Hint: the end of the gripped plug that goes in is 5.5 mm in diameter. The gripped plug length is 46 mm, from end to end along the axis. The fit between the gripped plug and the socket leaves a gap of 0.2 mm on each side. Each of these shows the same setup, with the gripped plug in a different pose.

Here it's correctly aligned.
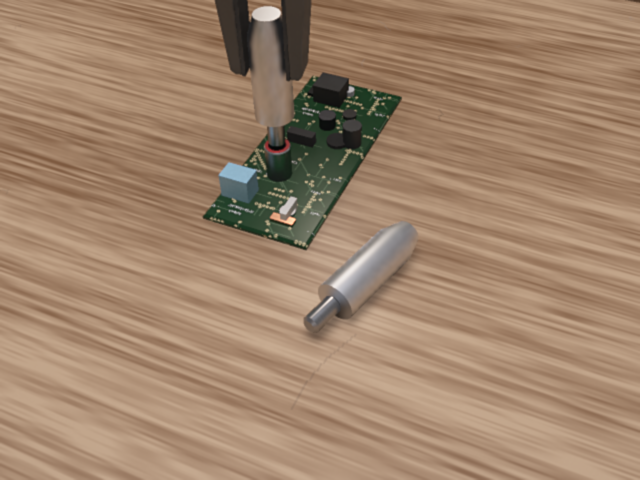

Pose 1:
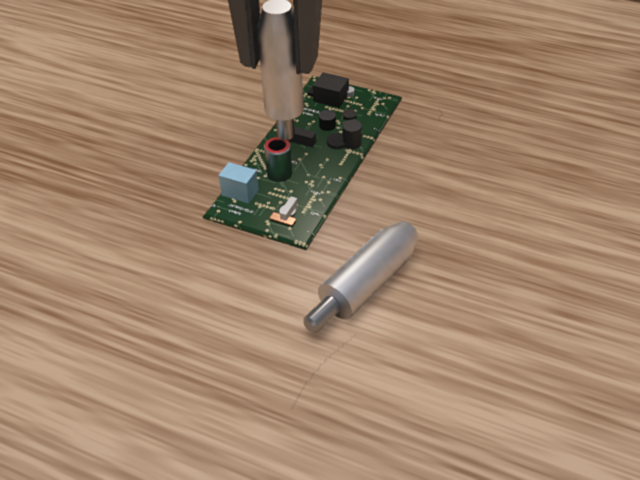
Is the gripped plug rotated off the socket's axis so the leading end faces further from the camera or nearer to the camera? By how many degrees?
0°
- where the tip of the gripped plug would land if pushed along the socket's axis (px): (286, 142)
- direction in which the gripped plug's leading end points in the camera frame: [0.03, 0.70, 0.72]
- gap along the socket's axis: 2.5 mm

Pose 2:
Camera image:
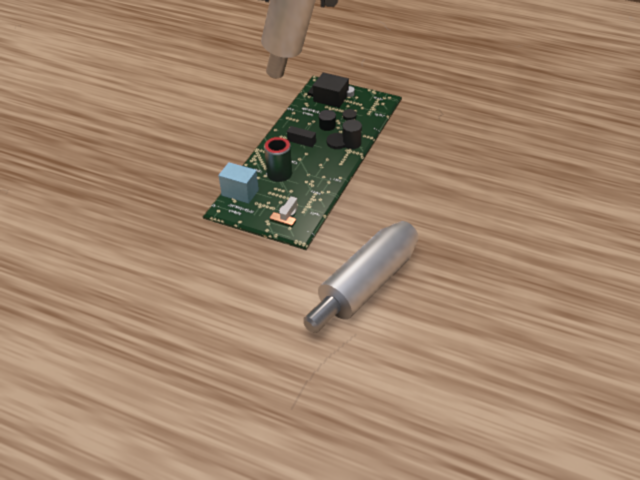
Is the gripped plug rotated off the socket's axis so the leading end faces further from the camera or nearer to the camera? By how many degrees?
4° further
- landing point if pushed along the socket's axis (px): (279, 139)
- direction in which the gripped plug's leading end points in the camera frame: [-0.24, 0.64, 0.73]
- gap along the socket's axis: 24.6 mm

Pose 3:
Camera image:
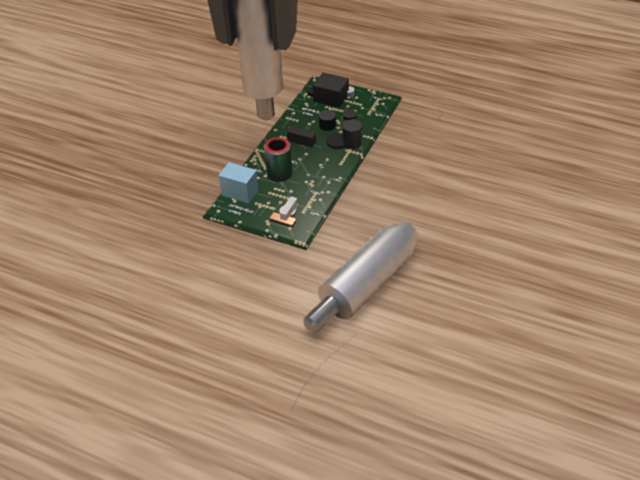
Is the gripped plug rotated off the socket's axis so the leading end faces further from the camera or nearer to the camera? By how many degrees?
0°
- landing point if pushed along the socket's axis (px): (268, 144)
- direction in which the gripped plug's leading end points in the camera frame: [0.03, 0.69, 0.72]
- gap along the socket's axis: 10.8 mm

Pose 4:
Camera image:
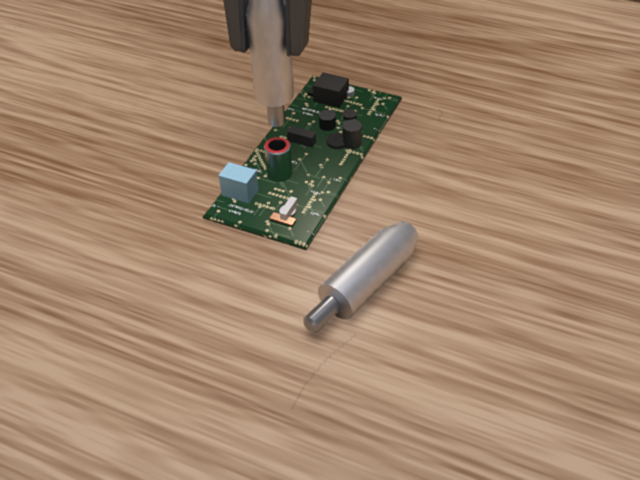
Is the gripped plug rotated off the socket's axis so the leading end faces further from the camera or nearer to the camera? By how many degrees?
0°
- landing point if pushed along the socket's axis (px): (277, 139)
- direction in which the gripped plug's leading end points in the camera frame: [0.03, 0.70, 0.72]
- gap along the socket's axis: 6.2 mm
